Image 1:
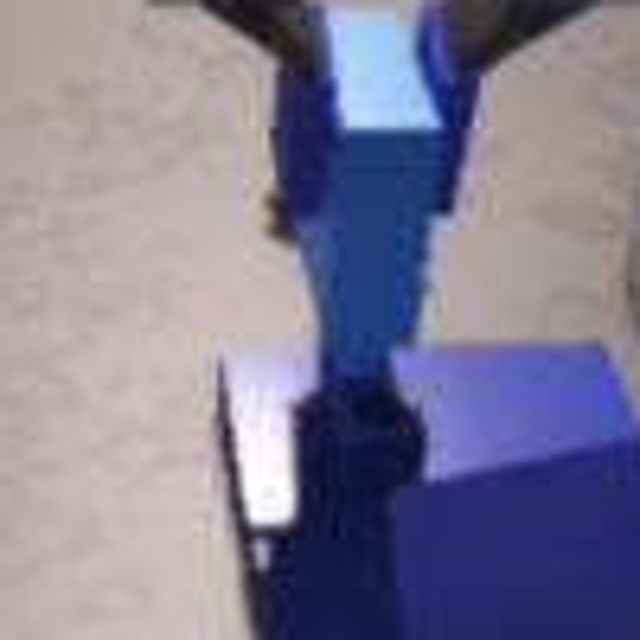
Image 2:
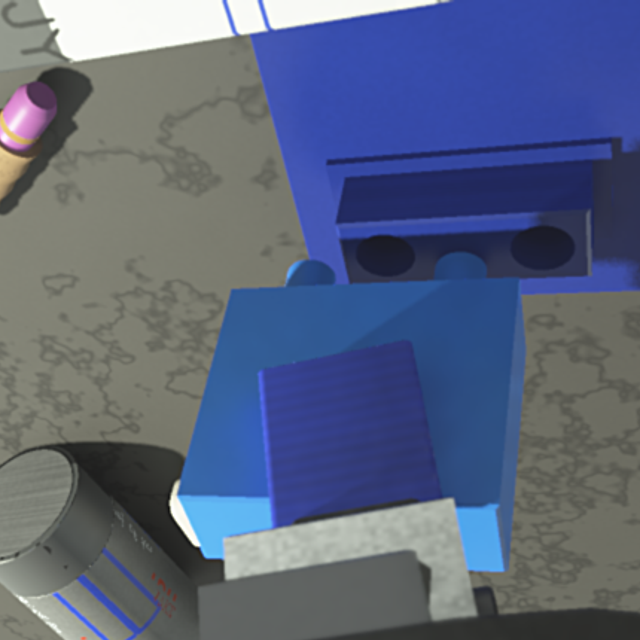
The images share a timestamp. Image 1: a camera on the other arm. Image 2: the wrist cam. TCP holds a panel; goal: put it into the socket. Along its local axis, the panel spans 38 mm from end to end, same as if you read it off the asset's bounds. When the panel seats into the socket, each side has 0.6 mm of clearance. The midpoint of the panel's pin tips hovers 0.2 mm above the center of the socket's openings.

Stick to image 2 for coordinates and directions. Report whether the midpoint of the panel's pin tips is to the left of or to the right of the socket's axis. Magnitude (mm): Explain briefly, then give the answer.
Tip at (385, 269), socket at (461, 252)
Gap along the axis ≈ 0.2 mm
Pushed straight in, it lands at (385, 269)
Its miss has a component of 73.1 px to the left
Scale that way ≈ 8.67 px/mm
Offset = 73.1 / 8.67 = 8.4 mm
=> 8.4 mm left
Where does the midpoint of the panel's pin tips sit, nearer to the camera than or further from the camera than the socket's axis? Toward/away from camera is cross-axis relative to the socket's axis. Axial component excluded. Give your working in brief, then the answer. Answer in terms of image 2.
Image 2: tip at (385, 269), socket at (461, 252)
Image 1: tip at (346, 333), socket at (372, 371)
Let g be the gap along the axis, d the offset away from image 2's camera, and s the offset to the right in image 2
s ≈ -8.4 mm
In image 2 it looks 2.8 mm out along the axis: 0.7 g + 0.71 d + 0.03 s = 2.8
In image 1 it looks -4.1 mm across the axis (right is positive): -1.0 d - 0.01 s = -4.1
Solving: g = 0.1 mm, d = 4.2 mm
=> further
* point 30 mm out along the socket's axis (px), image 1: (395, 163)
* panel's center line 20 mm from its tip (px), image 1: (359, 199)
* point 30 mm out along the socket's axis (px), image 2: (435, 460)
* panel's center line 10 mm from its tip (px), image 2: (374, 332)
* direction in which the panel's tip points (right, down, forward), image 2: [0.24, -0.80, 0.56]
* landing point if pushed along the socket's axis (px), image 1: (346, 334)
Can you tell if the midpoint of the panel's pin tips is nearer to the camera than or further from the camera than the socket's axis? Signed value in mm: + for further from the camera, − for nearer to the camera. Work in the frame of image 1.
8.5
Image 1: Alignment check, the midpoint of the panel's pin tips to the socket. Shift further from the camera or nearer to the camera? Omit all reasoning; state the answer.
nearer
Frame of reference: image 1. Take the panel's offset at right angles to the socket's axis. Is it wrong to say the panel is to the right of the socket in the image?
Yes
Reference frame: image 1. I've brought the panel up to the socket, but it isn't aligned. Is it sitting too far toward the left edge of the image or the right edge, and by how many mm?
The left edge, 4.0 mm
